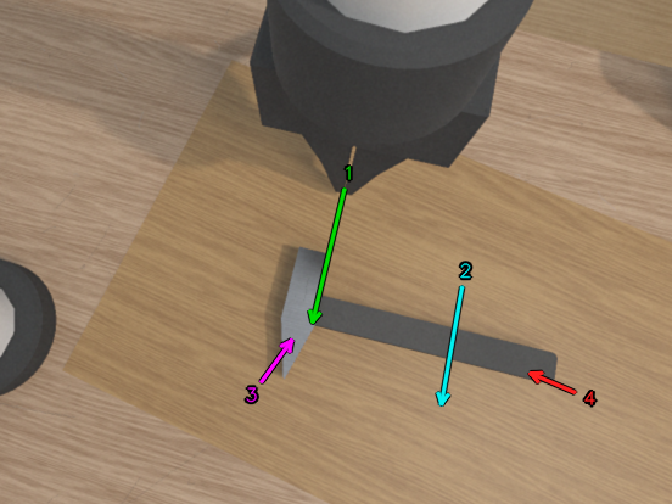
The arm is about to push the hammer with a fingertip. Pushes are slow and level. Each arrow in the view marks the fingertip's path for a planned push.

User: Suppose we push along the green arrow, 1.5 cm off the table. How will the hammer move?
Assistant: It slides along with almost no turn.
